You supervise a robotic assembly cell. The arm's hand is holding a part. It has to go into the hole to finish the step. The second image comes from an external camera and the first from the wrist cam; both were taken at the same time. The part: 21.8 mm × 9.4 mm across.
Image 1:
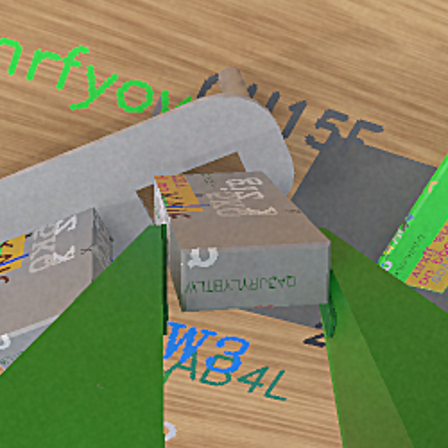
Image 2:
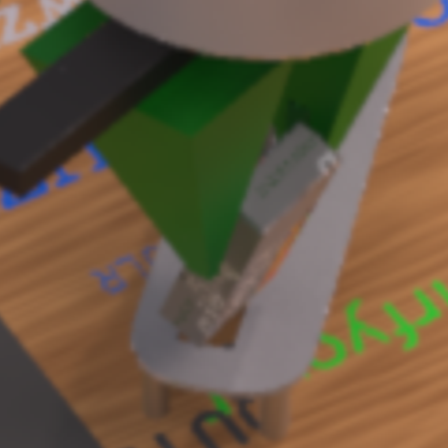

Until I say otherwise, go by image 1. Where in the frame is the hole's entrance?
(194, 189)
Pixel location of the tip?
(207, 195)
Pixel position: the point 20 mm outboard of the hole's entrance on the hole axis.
(207, 256)
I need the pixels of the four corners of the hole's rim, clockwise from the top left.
(135, 190), (237, 151), (253, 187), (154, 225)
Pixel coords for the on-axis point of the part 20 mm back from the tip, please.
(227, 229)
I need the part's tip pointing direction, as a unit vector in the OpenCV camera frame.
[-0.08, -0.14, 0.99]
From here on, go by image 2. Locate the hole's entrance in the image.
(219, 298)
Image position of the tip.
(216, 294)
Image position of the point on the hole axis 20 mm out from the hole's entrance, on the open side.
(219, 217)
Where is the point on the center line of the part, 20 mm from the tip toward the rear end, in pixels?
(247, 238)
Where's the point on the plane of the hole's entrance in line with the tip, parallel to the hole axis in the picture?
(216, 308)
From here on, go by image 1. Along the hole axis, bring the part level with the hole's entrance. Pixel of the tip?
(205, 184)
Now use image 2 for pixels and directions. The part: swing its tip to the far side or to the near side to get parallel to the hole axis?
Near side
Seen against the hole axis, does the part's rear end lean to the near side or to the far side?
Near side
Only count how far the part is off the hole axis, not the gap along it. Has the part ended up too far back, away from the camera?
No
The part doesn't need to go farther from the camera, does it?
Yes, it does.
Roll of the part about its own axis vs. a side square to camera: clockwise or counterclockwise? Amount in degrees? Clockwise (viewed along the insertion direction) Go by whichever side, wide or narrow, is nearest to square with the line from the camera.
14° clockwise
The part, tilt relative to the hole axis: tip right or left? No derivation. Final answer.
Left
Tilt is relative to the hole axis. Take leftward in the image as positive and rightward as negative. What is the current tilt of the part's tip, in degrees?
15°
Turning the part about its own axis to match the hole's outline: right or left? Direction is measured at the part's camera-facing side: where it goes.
Right
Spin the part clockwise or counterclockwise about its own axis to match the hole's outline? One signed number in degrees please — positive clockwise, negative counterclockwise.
-24
